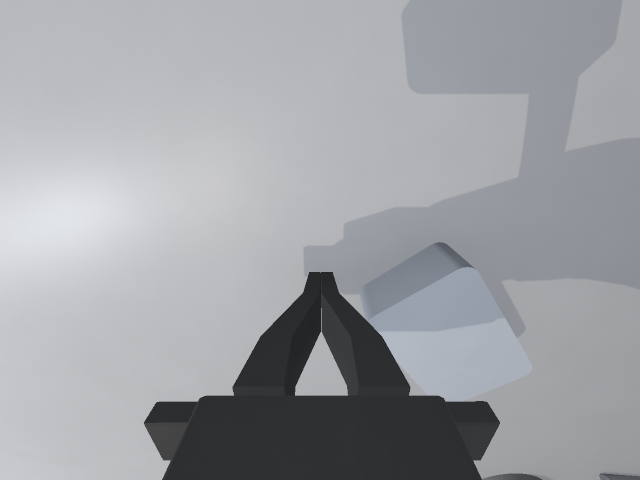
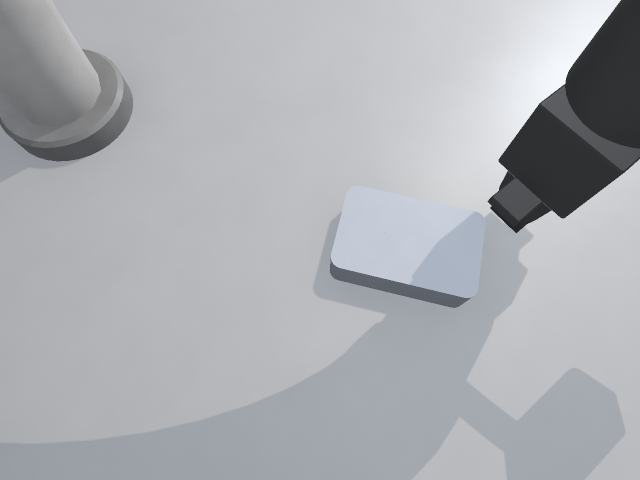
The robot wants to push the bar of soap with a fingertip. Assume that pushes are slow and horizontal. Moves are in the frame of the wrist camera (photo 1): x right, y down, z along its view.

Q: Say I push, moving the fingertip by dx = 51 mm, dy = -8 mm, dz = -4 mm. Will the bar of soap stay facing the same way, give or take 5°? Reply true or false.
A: false

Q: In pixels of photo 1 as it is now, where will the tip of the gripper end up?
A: (420, 277)

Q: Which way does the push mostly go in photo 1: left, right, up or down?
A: right

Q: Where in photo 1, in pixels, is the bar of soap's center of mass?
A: (442, 329)

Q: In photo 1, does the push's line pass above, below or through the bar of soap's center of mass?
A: Above it
